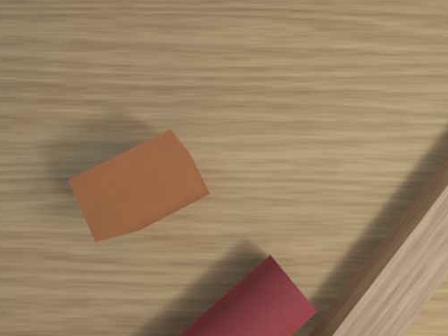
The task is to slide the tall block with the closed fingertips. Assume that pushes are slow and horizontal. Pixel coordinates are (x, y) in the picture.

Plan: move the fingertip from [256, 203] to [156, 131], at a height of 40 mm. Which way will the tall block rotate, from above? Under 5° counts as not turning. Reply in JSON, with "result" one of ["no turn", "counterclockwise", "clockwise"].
{"result": "counterclockwise"}
